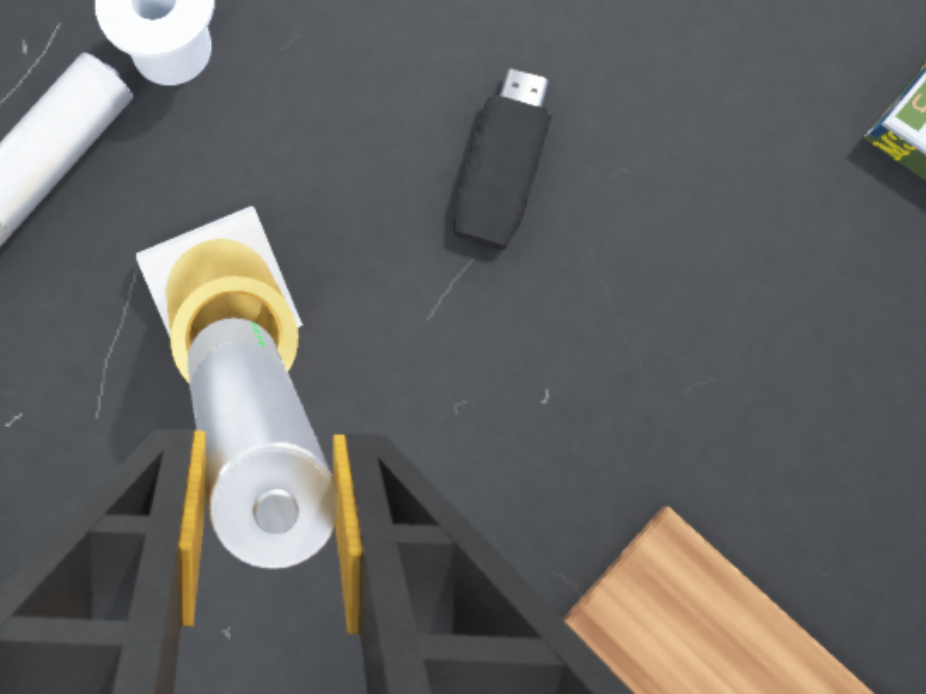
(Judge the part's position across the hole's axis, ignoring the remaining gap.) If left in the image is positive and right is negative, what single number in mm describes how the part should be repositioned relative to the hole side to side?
-1.3 mm
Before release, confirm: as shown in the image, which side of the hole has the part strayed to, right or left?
Left
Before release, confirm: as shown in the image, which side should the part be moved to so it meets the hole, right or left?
Right
